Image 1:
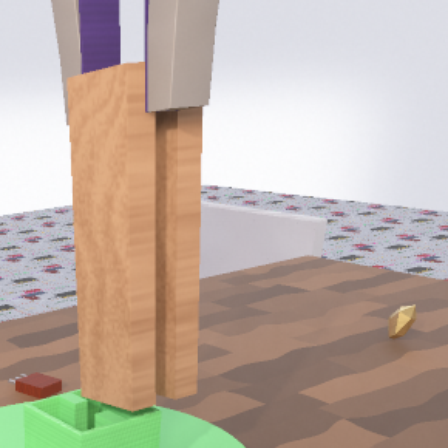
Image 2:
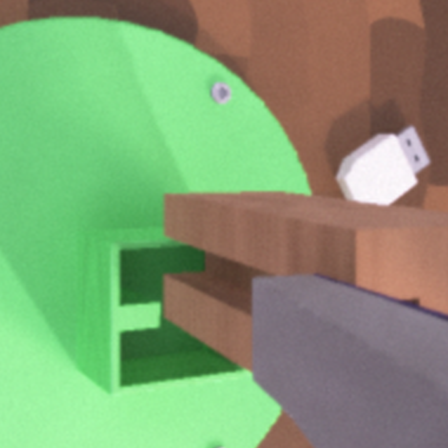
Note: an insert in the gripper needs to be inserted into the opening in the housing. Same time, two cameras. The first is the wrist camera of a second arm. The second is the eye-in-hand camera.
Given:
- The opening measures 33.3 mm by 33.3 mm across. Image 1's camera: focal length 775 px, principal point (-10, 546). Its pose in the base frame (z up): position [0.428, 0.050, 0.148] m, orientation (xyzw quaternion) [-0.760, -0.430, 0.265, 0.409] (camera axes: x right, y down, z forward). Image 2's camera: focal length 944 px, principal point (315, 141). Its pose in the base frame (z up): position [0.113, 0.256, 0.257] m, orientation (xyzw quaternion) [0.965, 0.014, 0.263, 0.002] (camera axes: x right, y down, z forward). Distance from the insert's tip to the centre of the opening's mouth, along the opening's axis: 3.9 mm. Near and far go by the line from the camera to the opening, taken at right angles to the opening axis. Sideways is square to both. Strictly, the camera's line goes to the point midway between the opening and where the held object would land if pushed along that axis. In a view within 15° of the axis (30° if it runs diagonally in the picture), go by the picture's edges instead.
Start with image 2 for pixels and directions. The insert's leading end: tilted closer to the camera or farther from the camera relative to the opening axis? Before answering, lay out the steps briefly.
If it were straight, the insert would be seen about 26° from end-on
It's seen about 20° from end-on
Its rear end leans 26 - 20 = 6° closer to the camera, so its leading end points farther from the camera
Answer: Farther
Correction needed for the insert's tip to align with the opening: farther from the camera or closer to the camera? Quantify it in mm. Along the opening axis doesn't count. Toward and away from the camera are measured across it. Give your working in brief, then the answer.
Image 2: leading end at (222, 252), opening at (183, 312)
Image 1: leading end at (138, 394), opening at (91, 406)
Let g be the gap along the axis, d the offset away from image 2's camera, and s the offset downward in image 2
s ≈ -17.1 mm
In image 2 it looks 2.7 mm out along the axis: 0.42 g + 0.9 d + 0.08 s = 2.7
In image 1 it looks 4.4 mm out along the axis: 0.93 g - 0.35 d - 0.1 s = 4.4
Solving: g = 3.9 mm, d = 2.7 mm
Answer: 2.7 mm closer
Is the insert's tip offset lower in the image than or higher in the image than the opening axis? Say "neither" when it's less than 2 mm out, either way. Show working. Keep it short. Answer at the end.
Leading end at (222, 252), opening at (183, 312)
Gap along the axis ≈ 3.9 mm
Pushed straight in, it lands at (216, 250)
Its miss has a component of 69.3 px up in the image
Scale that way ≈ 4.05 px/mm
Offset = 69.3 / 4.05 = 17.1 mm
Answer: Higher
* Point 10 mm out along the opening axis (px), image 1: (91, 381)
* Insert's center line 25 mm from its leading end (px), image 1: (137, 326)
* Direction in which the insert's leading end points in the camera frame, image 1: [0.10, 0.90, 0.43]
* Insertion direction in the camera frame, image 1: [0.05, 0.85, 0.52]
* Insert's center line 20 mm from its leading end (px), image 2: (250, 261)
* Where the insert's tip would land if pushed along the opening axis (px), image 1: (137, 404)
